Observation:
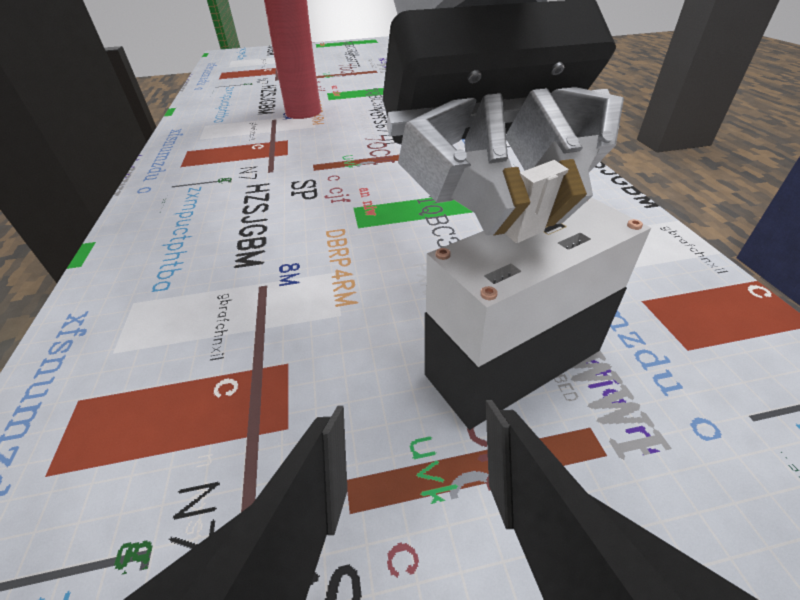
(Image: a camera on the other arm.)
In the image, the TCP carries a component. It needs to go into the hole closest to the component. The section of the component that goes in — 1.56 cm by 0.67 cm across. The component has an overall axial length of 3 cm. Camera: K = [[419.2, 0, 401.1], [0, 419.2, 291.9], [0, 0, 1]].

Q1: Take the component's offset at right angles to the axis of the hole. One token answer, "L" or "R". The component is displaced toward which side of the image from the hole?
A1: R
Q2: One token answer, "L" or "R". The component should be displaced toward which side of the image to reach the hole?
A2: L
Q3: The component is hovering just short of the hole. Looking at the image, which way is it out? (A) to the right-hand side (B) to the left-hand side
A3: A
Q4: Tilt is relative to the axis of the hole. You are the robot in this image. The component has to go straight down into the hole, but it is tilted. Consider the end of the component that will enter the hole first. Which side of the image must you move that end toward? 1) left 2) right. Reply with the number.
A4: 2
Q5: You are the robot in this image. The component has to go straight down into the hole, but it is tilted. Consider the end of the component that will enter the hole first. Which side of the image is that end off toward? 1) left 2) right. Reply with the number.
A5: 1
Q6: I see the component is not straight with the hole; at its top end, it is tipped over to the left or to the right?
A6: It is tipped to the right.
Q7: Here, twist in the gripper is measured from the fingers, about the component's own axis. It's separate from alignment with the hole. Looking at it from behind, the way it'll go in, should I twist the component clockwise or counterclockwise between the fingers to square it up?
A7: clockwise
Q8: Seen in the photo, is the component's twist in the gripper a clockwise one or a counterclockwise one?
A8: It's a counterclockwise twist.
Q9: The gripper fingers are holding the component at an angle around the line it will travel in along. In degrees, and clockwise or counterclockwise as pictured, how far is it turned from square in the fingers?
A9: 17 degrees, counterclockwise
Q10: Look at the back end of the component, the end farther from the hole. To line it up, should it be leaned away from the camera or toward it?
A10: Away
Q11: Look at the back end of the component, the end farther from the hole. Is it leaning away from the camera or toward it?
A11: Toward it
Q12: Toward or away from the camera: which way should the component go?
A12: Toward the camera
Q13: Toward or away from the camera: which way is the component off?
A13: Away from the camera
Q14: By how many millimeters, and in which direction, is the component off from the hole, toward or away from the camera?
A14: 7.0 mm away from the camera
